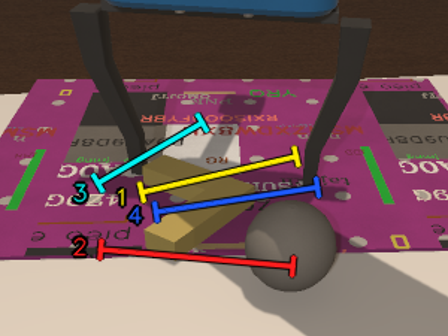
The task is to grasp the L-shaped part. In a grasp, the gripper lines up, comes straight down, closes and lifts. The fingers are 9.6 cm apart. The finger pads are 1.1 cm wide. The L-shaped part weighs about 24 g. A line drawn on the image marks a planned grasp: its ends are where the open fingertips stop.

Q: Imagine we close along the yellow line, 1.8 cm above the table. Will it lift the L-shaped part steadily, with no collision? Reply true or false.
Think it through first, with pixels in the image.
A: Open fingertips: (141, 192) and (296, 156)
Way in: clear.
Between the pads: nothing. They close 0.7 cm short of it.
Answer: false
